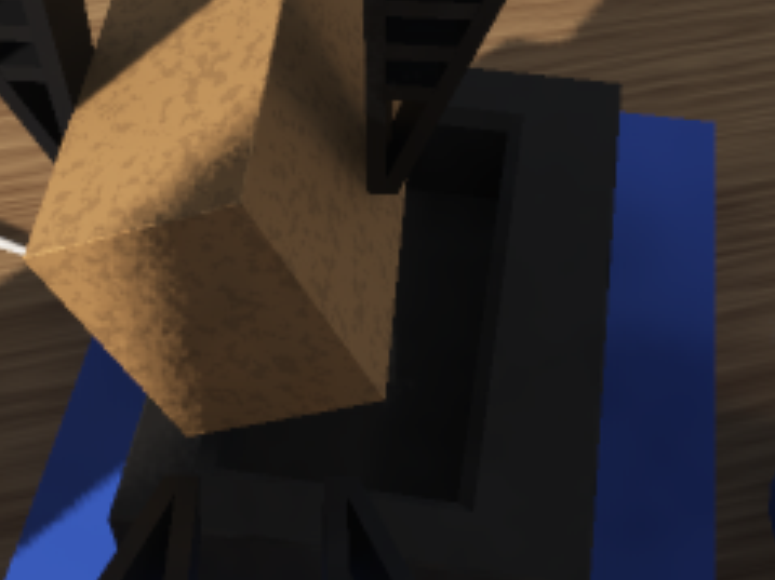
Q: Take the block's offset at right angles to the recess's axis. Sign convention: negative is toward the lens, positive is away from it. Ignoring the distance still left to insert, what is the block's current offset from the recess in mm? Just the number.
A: 2
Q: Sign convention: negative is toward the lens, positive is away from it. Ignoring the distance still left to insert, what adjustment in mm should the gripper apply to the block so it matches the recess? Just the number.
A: -2
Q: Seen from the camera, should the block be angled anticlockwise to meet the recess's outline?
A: No
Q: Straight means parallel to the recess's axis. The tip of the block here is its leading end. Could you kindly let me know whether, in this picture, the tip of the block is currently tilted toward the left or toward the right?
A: The tip is tilted toward the right.
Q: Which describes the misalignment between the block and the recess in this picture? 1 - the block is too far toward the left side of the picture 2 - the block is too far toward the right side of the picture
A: 1
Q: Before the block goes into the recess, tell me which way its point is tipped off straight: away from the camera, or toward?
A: Toward
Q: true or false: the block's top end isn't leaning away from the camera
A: false
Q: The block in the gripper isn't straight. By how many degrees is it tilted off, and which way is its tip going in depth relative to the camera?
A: 5°, tip toward the camera
